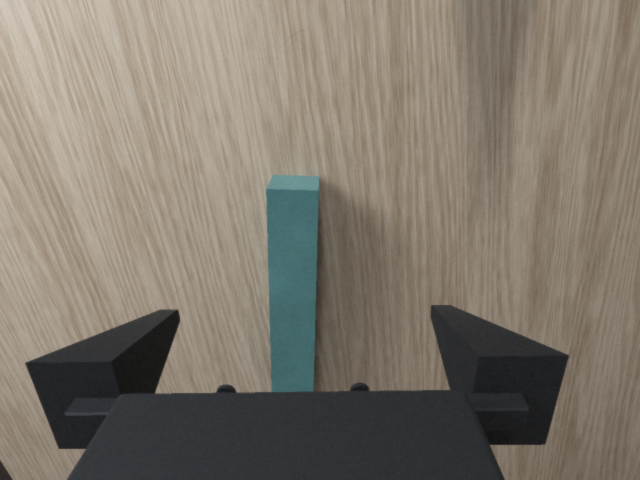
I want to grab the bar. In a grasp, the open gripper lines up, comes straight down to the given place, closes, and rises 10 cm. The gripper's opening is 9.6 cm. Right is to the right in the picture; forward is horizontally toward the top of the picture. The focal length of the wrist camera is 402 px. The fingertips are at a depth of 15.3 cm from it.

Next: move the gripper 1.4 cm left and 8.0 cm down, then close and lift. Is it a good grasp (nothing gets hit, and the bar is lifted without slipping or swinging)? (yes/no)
yes

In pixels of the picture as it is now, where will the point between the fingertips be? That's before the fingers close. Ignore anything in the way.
[286, 233]
